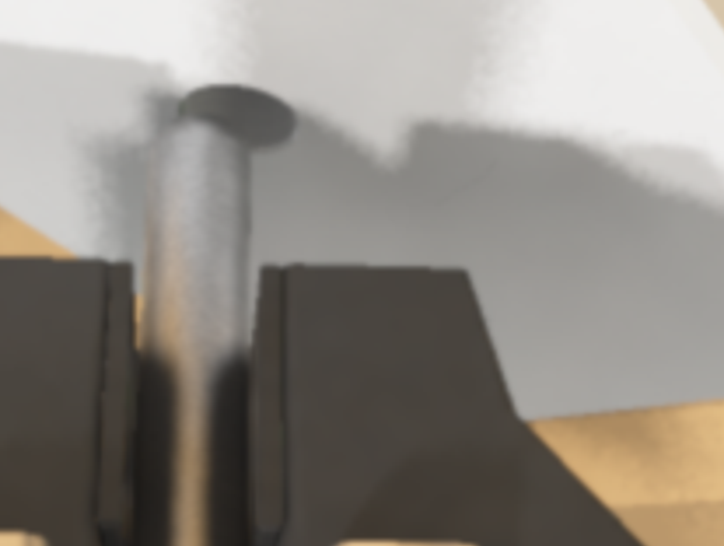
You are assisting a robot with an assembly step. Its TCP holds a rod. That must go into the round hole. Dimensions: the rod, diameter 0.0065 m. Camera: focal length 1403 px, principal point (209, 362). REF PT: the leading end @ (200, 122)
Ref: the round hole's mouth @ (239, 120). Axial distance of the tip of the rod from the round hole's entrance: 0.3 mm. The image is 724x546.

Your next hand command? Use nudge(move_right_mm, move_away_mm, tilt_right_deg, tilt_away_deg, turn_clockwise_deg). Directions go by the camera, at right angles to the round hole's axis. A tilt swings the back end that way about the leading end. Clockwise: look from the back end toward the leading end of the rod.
nudge(2.4, -0.8, -8, 3, 0)

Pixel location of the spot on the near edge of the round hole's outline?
(246, 88)

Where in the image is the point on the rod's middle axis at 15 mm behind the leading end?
(194, 335)

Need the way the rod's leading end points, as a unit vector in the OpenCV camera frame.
[0.02, -0.91, 0.42]

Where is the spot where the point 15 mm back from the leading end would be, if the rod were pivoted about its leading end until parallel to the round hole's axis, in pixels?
(157, 335)

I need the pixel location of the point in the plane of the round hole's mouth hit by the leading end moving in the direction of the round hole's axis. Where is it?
(201, 119)
